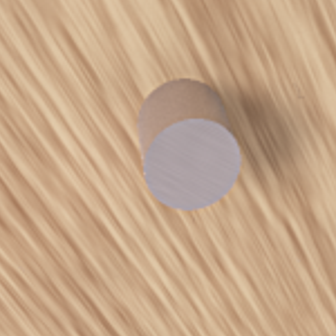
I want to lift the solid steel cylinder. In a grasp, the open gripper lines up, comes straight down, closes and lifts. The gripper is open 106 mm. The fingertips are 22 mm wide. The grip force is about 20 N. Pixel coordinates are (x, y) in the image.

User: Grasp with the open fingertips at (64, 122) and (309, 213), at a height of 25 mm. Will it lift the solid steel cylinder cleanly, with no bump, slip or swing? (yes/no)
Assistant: yes
